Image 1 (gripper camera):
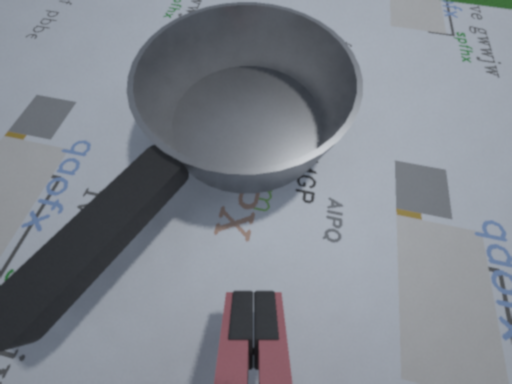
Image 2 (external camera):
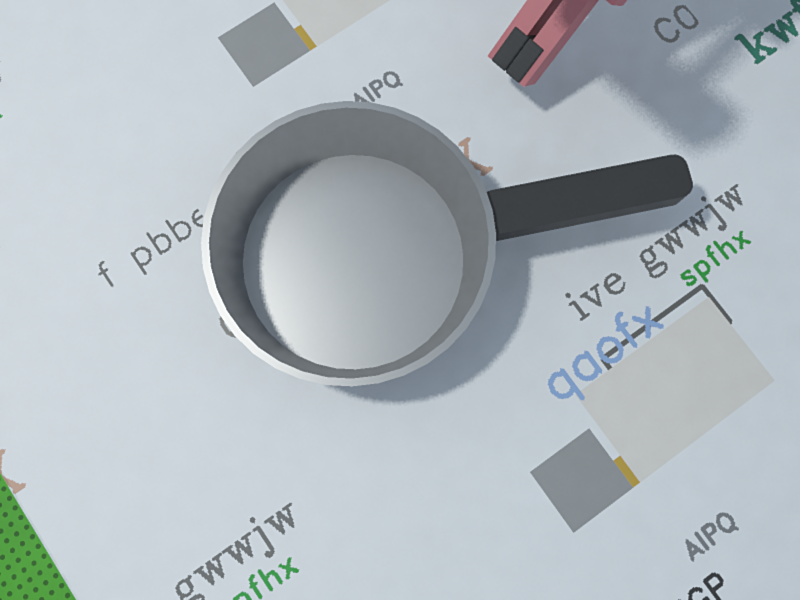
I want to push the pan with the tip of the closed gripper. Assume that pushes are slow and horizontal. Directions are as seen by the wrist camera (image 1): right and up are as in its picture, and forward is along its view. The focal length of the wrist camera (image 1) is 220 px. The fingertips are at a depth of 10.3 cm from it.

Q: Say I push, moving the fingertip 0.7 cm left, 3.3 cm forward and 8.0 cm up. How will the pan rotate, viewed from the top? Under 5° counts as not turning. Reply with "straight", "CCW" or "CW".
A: straight
